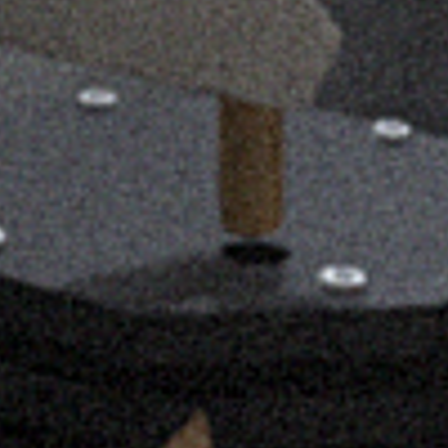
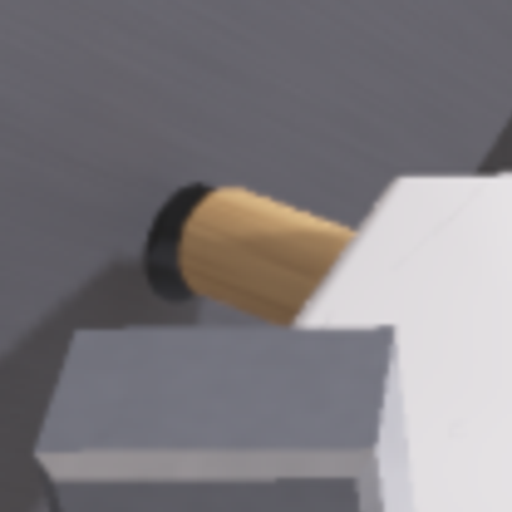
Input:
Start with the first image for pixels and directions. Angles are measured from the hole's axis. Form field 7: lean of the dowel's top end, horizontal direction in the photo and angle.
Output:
Left, 4°
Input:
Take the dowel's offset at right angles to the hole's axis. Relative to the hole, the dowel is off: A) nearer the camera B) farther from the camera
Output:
B
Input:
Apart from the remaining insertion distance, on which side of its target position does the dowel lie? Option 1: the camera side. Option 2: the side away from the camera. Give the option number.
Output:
2
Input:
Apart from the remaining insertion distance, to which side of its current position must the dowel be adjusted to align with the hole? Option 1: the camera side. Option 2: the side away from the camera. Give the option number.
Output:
1
